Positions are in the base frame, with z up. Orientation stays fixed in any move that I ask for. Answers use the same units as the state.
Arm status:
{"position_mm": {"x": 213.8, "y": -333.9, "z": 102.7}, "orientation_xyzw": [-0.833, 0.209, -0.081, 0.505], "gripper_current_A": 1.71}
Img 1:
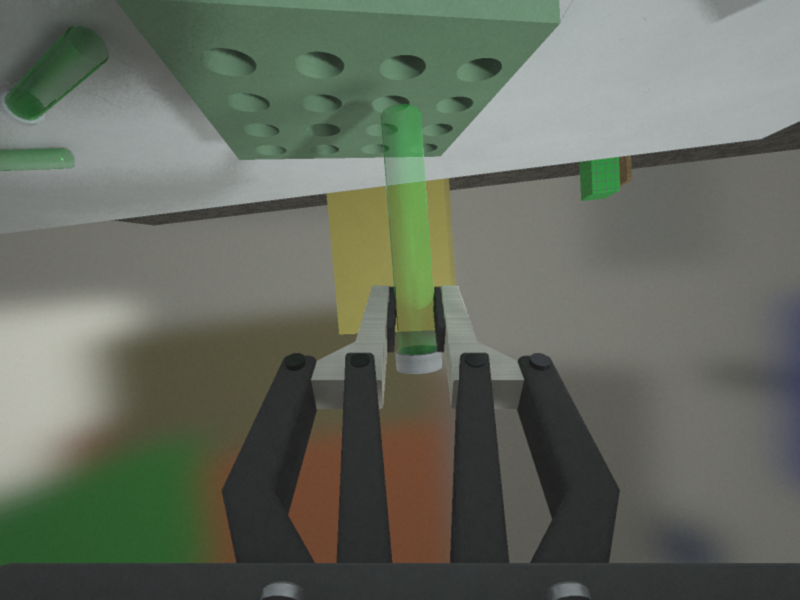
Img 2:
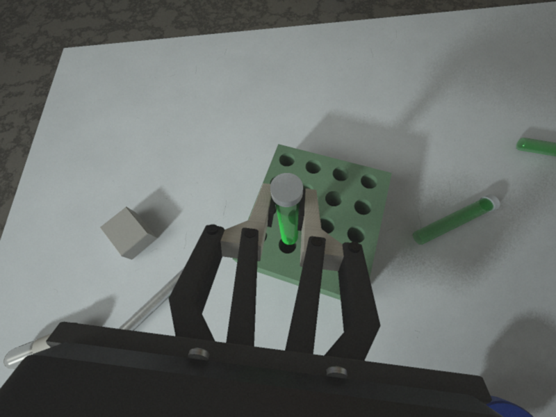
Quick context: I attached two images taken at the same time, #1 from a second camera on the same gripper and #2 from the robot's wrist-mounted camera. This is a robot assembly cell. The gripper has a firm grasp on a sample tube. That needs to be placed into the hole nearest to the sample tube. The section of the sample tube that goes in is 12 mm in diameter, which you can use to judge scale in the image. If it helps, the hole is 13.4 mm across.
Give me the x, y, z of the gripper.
{"x": 213.8, "y": -333.9, "z": 102.7}
